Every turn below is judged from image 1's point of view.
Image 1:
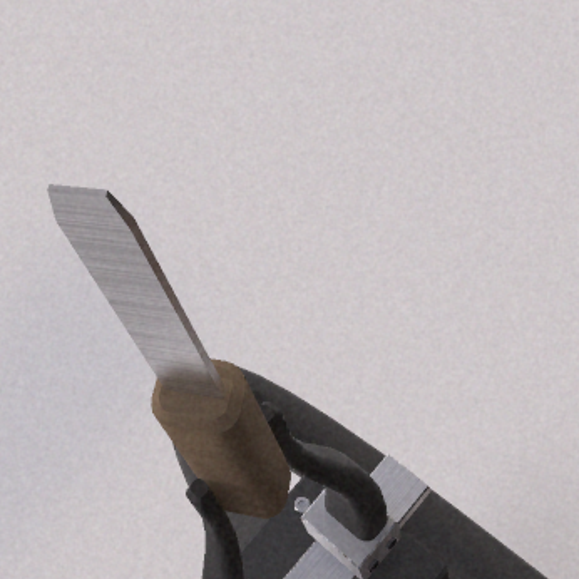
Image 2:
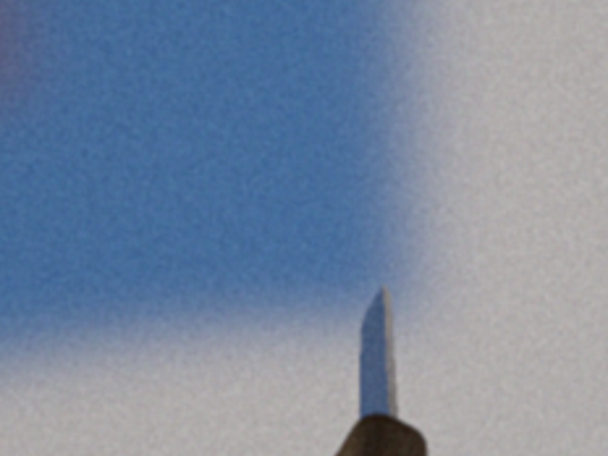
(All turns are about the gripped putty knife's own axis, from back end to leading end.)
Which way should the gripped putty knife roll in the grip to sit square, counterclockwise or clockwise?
clockwise

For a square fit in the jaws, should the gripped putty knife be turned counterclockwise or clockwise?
clockwise
